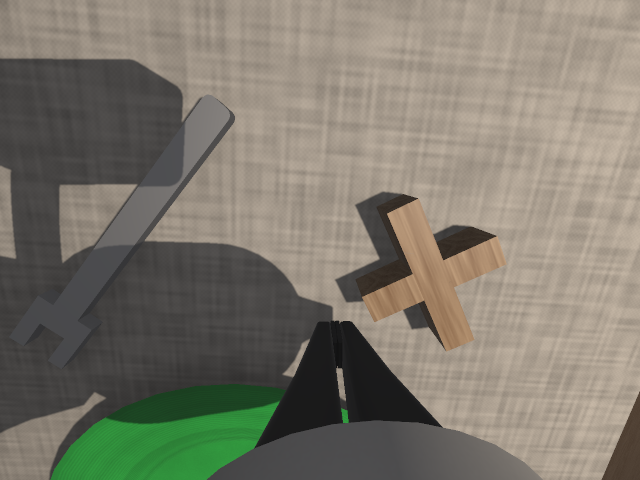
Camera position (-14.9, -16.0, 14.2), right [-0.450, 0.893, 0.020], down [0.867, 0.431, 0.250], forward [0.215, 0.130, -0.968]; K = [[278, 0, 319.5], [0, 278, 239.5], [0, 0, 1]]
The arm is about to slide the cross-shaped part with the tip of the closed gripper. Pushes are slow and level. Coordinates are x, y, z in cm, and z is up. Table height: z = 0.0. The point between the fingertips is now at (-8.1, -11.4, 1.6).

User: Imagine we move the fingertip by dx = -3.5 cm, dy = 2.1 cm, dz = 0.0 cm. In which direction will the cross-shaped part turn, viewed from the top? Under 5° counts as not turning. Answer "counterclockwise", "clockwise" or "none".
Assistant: none
